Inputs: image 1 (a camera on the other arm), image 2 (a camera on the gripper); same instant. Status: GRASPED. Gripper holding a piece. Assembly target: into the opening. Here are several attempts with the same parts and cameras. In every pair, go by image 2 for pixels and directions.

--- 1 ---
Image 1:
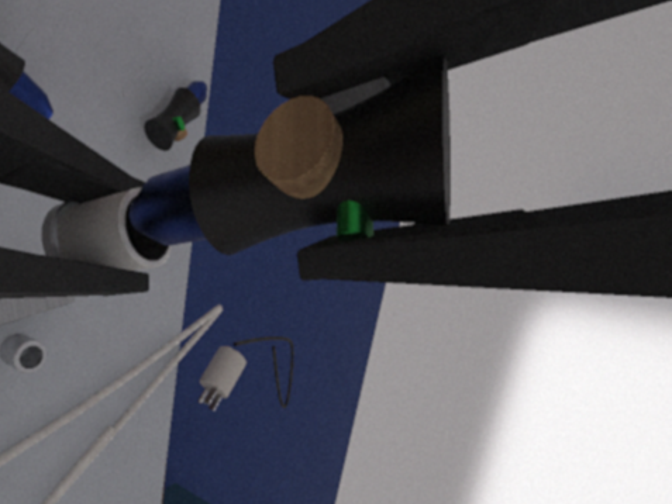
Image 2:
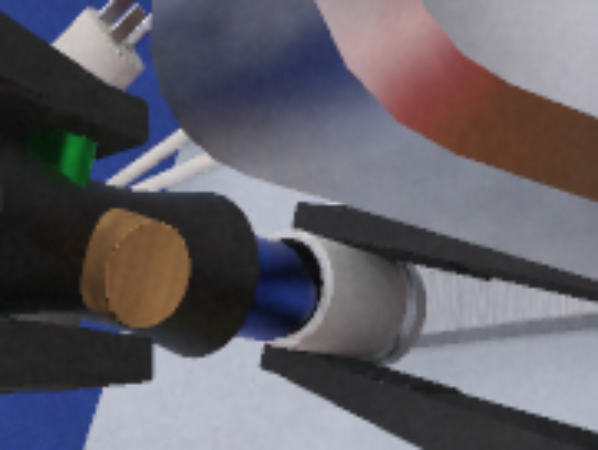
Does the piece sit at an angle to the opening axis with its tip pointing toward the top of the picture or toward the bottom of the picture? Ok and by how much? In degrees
0°
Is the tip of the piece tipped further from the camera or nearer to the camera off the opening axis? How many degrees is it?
0°
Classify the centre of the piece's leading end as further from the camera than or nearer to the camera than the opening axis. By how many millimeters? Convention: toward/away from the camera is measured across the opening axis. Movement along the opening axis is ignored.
5.2 mm nearer

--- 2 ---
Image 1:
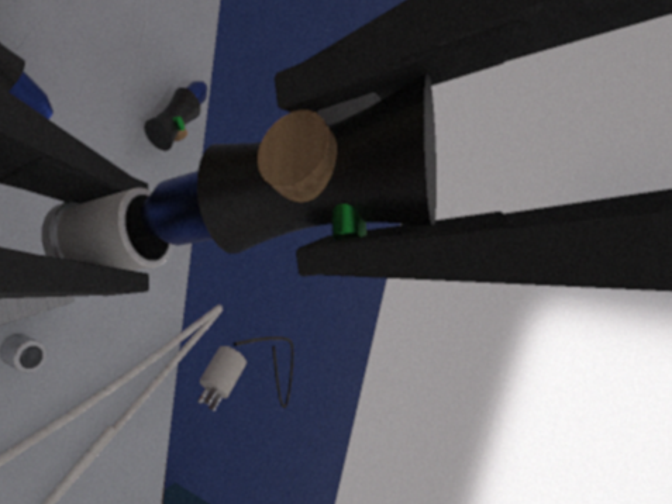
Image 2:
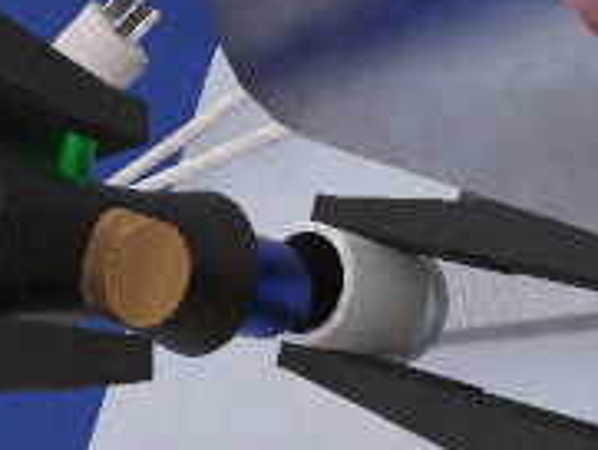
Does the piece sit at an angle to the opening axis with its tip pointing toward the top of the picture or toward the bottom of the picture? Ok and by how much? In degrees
0°
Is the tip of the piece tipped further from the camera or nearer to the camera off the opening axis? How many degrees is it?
0°
